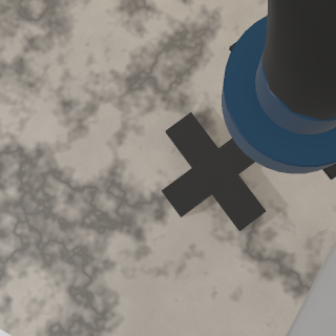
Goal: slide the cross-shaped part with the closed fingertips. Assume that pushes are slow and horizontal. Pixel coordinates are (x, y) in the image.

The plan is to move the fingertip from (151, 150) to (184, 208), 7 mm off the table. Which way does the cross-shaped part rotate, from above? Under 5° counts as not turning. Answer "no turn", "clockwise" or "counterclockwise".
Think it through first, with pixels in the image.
In the image, it goes mostly down.
The center of mass is at (215, 171).
The push's line passes left of the center of mass.
Pushing down, left of the center of mass, turns it counterclockwise.
Answer: counterclockwise
